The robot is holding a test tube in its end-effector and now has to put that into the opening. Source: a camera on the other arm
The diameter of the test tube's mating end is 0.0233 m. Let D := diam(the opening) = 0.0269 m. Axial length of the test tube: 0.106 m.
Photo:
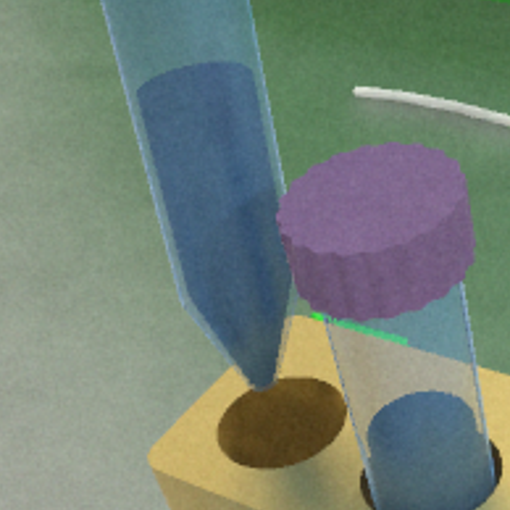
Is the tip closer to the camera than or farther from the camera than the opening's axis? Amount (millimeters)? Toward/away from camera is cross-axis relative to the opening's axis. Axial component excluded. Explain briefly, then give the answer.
Tip at (262,383), opening at (281,421)
Gap along the axis ≈ 6.7 mm
Pushed straight in, it lands at (271,408)
Its miss has a component of 15.4 px farther from the camera
Scale that way ≈ 3.2 px/mm
Offset = 15.4 / 3.2 = 4.8 mm
So: 4.8 mm farther
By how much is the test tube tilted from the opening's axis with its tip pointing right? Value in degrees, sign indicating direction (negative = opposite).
-5
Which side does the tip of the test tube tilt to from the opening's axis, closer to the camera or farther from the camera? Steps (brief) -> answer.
If it were straight, the test tube would be seen about 52° from end-on
It's seen about 60° from end-on
Its tail end leans 60 - 52 = 8° farther from the camera, so its tip points closer to the camera
So: closer
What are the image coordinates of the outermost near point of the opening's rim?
(295,464)
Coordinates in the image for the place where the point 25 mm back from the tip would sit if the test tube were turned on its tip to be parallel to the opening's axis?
(227,279)
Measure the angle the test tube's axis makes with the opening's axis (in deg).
9
